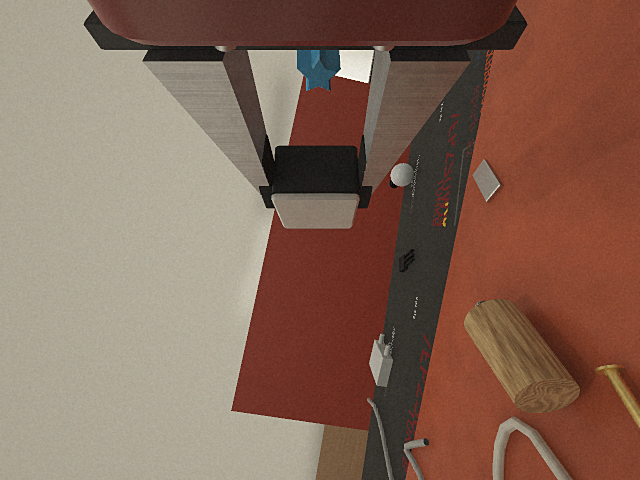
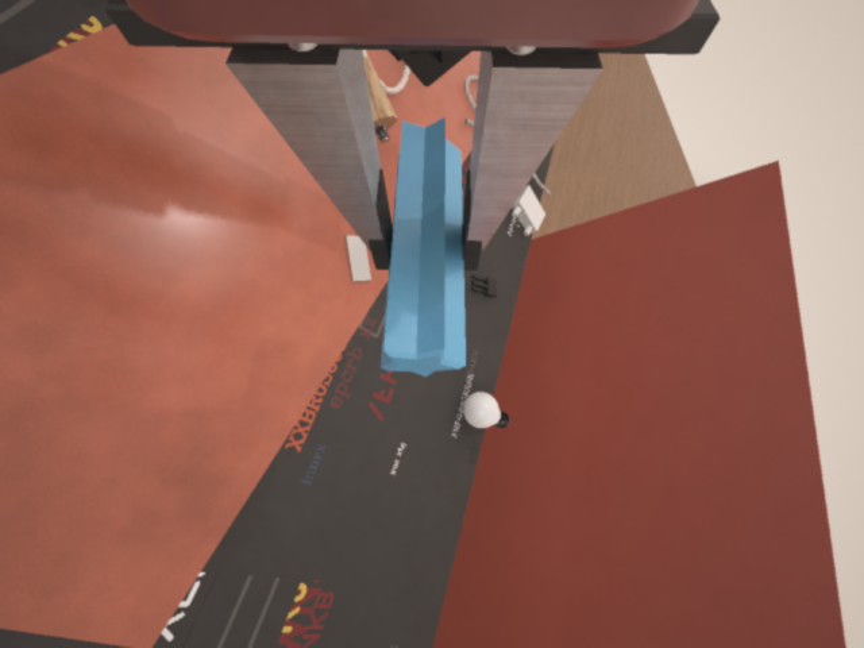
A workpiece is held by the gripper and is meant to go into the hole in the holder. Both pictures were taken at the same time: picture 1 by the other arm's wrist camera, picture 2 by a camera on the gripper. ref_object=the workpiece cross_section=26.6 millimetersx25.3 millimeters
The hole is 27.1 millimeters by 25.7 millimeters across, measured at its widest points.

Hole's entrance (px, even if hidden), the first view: [317, 168]
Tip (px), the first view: [319, 77]
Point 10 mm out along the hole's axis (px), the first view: [317, 152]
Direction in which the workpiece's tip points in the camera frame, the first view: [0.04, 0.95, -0.32]
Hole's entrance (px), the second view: [430, 34]
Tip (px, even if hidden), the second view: [428, 142]
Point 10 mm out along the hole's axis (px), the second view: [429, 47]
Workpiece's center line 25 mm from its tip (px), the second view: [426, 188]
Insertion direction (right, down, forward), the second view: [0.04, -0.92, 0.39]
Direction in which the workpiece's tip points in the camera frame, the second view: [0.01, -0.91, 0.42]
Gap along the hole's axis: 68.1 mm
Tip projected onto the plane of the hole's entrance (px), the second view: [435, 40]
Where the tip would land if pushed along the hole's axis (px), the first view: [317, 171]

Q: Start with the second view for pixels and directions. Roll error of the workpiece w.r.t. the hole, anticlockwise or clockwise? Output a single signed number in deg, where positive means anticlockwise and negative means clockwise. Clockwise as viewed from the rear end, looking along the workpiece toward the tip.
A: -15

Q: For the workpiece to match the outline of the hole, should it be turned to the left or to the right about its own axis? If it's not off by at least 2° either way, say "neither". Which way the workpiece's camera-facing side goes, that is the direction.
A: Left

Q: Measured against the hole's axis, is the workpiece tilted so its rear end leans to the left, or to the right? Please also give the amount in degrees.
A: 1° right

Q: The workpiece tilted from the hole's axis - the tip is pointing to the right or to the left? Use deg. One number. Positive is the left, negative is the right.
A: 1

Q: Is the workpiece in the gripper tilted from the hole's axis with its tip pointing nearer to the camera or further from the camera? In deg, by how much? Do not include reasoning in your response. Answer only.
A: 2° further

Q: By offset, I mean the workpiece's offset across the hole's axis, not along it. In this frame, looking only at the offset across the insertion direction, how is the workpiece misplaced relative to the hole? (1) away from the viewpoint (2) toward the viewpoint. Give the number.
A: 1

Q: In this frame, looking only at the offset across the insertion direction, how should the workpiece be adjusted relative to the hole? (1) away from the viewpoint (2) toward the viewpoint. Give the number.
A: 2

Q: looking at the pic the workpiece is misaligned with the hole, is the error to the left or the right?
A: to the right

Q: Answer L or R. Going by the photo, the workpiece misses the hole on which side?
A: R

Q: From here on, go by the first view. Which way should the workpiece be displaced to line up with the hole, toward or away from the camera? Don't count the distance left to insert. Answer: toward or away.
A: toward

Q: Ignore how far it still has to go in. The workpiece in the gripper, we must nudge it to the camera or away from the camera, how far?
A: To the camera, 3.4 mm.
